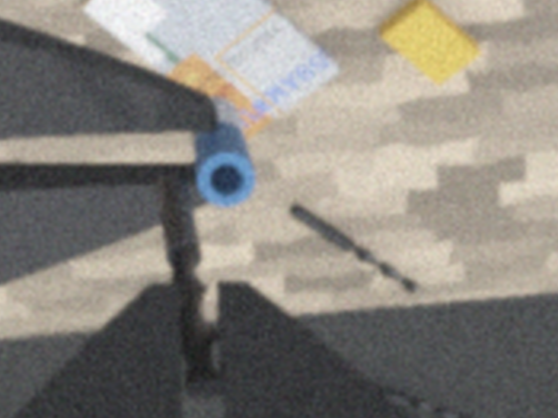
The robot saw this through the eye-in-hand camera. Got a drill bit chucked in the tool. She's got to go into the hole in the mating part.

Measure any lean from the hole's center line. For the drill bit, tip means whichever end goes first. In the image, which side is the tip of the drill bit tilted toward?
Left
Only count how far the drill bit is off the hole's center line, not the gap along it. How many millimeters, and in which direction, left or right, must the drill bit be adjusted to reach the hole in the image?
9.7 mm, right
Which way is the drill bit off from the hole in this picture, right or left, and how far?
Left, 9.7 mm
